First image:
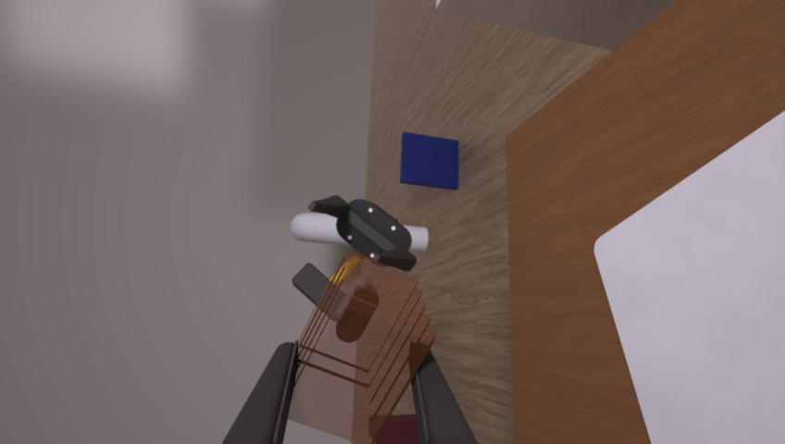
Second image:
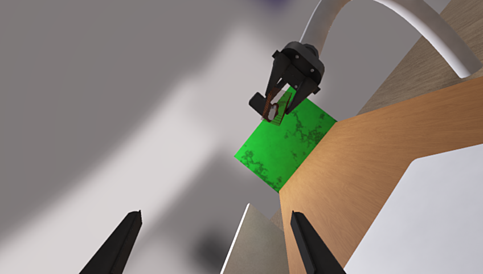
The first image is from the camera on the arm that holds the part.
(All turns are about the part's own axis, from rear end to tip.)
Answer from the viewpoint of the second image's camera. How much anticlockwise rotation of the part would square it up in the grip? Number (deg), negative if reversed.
-24
